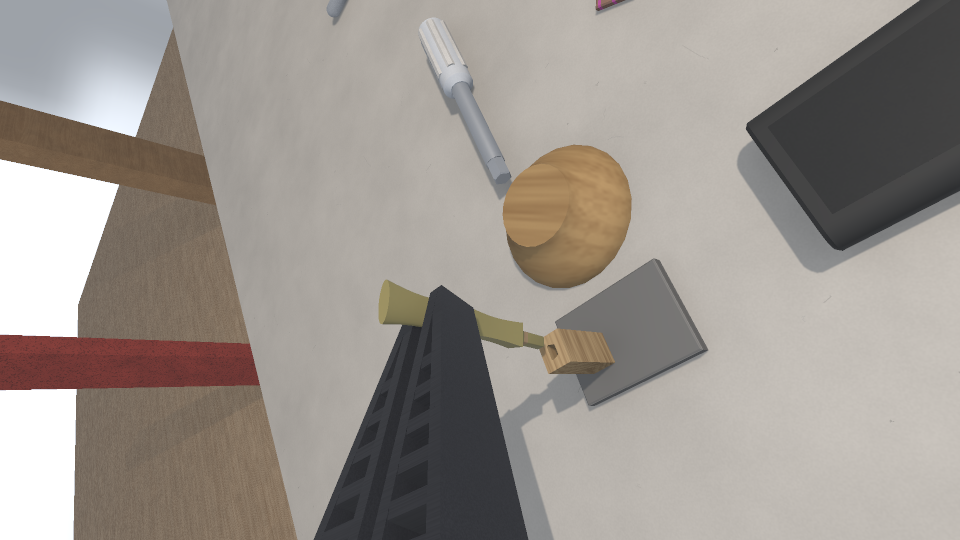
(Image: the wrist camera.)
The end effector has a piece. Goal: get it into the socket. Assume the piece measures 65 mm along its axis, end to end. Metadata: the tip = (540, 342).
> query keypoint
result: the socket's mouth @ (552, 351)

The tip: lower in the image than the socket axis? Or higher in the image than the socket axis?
Higher
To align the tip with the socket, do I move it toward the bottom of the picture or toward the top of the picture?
Down
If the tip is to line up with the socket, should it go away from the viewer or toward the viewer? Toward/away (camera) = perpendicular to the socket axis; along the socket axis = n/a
Toward
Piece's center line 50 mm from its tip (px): (429, 313)
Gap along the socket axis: 4.9 mm
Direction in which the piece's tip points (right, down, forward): [0.66, 0.26, 0.70]
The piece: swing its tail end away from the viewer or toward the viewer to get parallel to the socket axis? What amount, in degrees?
Away, 2 degrees
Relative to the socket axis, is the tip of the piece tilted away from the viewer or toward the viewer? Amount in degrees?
Away, 2 degrees
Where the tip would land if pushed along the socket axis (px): (549, 342)
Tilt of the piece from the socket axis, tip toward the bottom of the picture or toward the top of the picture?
Down
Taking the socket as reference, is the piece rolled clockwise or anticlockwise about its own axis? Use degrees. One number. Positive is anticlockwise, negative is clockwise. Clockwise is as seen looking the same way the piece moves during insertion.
-22
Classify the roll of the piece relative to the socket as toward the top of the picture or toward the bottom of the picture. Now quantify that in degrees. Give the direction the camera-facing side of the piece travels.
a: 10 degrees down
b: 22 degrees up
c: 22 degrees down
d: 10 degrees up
c
